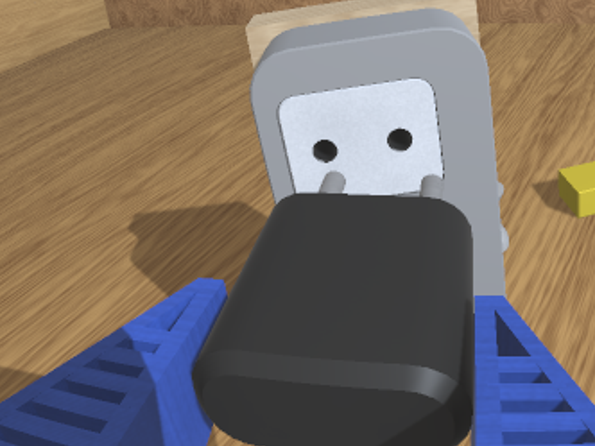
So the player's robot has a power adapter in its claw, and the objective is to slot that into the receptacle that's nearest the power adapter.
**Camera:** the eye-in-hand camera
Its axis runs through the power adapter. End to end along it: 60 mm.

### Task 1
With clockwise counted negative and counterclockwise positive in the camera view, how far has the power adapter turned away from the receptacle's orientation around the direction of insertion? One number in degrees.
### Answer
-7°
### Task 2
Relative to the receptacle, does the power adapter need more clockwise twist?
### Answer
No.
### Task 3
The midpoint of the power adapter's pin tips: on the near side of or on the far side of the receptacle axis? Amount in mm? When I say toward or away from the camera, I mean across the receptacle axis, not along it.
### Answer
Near side, 8.2 mm
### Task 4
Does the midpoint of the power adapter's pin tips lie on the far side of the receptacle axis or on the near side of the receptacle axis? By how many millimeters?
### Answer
Near side, 8.2 mm
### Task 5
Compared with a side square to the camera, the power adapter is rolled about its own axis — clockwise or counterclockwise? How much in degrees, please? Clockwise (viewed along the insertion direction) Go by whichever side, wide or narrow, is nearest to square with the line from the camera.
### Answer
Counterclockwise, 14°
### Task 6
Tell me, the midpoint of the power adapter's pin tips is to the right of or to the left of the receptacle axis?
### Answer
Right
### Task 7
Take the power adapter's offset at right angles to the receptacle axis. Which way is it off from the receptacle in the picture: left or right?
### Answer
Right
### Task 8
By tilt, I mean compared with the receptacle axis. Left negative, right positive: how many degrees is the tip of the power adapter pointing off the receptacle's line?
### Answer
10°
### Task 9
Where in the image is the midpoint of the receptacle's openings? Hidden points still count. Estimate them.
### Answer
(362, 145)
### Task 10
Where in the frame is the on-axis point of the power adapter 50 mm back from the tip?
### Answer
(338, 365)
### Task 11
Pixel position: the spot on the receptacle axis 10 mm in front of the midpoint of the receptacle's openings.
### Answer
(363, 163)
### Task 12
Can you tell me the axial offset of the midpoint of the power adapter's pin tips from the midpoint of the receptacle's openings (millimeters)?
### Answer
35.2 mm
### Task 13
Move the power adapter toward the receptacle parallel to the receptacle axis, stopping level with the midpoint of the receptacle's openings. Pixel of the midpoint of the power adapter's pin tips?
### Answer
(376, 114)
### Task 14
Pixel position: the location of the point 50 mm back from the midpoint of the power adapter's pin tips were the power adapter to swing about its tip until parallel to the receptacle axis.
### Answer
(403, 362)
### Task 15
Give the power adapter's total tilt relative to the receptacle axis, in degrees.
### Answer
10°
